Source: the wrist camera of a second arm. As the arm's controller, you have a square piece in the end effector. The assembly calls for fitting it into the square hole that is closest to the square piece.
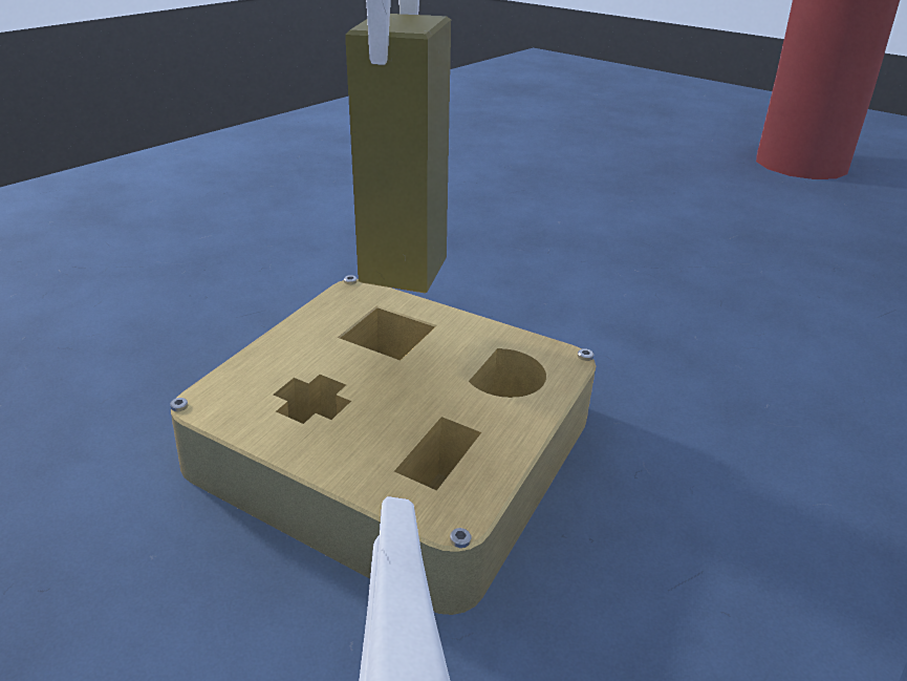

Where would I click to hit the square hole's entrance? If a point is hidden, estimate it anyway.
[388, 331]

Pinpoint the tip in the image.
[403, 271]

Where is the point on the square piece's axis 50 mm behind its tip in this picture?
[401, 145]

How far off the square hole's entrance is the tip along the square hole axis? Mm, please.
22.3 mm

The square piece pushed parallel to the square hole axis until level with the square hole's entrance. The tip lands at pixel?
[402, 322]

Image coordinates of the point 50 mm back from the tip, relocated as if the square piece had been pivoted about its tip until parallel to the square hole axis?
[406, 142]

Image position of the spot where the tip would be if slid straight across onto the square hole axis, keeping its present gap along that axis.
[388, 280]

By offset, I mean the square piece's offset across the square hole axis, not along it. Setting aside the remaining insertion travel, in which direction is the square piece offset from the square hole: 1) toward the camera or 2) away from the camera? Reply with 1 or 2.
2

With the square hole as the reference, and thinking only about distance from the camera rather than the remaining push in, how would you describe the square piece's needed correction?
Closer to the camera

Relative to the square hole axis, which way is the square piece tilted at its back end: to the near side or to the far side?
near side

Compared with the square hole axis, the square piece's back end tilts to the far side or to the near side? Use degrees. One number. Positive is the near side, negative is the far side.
+2

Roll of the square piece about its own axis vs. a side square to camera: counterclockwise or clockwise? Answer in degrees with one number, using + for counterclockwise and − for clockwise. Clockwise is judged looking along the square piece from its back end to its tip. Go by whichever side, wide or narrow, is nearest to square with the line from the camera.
-19

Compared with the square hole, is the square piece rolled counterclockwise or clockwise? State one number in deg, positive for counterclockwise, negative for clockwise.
+13

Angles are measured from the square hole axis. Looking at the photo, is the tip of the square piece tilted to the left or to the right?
To the right.
